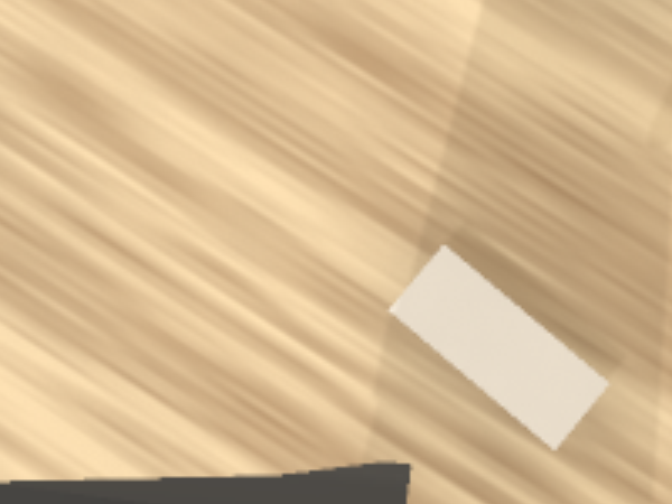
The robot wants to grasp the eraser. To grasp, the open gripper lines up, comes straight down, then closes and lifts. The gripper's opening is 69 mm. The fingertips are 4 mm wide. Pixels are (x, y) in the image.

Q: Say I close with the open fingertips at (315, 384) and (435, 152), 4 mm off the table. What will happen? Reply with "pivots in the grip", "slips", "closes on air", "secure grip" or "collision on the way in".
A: closes on air
